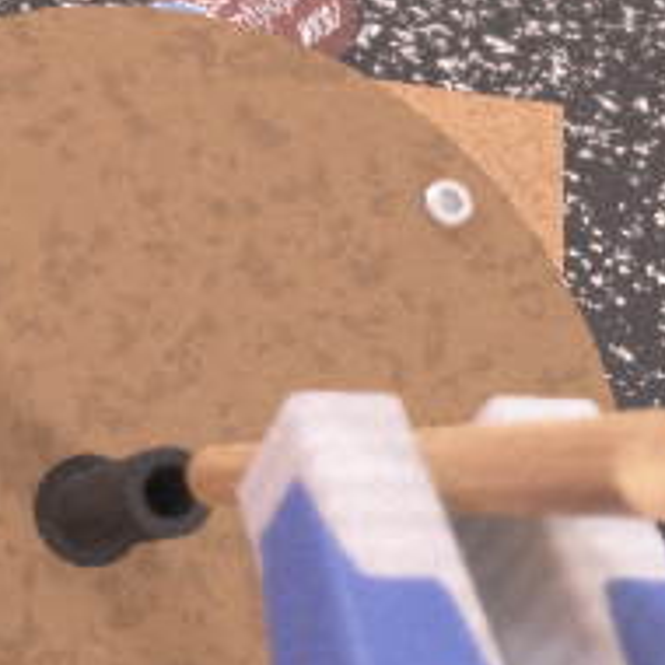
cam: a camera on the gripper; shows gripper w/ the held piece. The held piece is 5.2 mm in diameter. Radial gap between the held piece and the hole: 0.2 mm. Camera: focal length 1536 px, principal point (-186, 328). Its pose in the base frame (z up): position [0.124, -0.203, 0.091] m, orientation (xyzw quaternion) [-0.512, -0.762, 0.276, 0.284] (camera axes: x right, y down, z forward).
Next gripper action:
Swing the held piece's rear end 4.1° up in the image and 2.4° farther from the camera, pivoting on its tip. Move the held piece 3 mm farther from the camera. Then slide it straight in.

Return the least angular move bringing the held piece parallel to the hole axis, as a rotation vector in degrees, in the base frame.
[1, -5, 1]

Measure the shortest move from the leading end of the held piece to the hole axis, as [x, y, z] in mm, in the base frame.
[-1.4, 2.6, 0.4]

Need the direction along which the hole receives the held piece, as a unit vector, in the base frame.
[-0.55, -0.18, -0.82]

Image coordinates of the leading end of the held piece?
(216, 477)

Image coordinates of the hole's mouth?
(170, 491)

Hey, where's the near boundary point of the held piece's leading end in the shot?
(188, 483)

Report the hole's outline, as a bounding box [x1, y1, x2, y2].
[142, 463, 197, 520]

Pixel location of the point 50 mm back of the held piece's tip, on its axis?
(537, 468)

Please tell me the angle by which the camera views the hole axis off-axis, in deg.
20.1°

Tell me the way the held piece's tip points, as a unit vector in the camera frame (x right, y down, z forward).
[-0.09, 0.11, 0.99]

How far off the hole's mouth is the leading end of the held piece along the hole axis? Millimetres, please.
20 mm

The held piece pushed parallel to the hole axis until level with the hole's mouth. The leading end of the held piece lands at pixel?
(142, 494)

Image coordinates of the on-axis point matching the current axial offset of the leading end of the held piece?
(248, 473)

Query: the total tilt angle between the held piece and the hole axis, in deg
4.7°

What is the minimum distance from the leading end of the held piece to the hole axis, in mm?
3 mm
